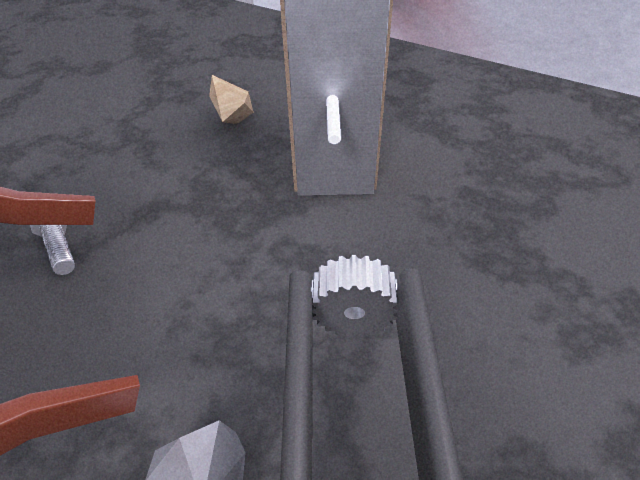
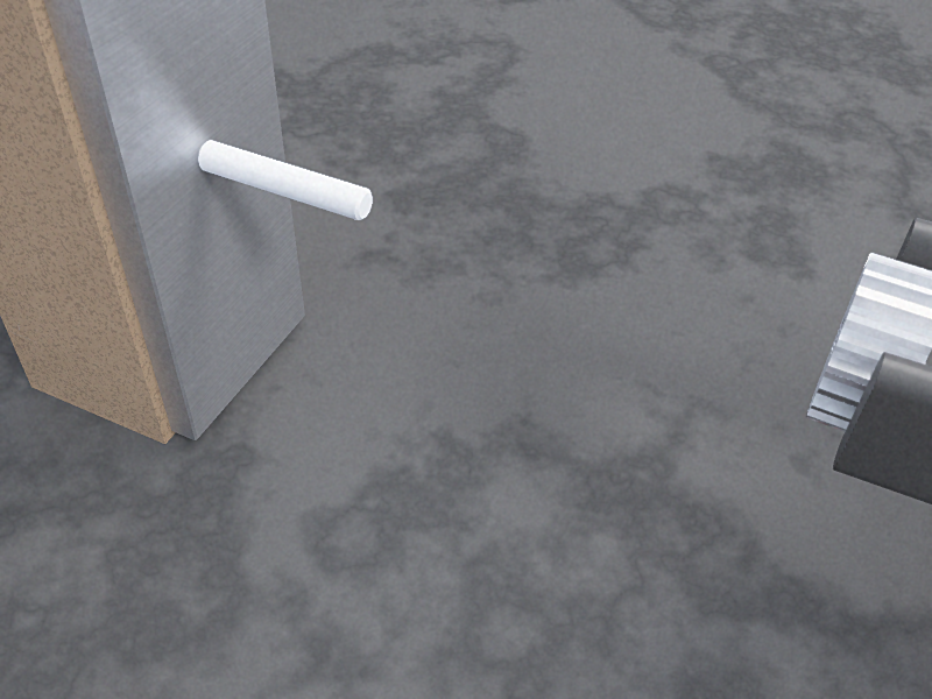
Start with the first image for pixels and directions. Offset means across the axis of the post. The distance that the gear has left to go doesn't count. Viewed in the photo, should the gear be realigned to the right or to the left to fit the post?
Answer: Left
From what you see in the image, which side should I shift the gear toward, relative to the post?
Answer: The left
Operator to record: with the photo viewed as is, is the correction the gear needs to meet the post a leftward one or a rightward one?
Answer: Leftward
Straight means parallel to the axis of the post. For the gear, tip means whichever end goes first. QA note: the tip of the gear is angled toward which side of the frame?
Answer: Right
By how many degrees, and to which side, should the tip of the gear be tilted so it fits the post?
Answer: 3° to the left
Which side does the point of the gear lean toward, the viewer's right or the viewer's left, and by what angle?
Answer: The viewer's right, 3°
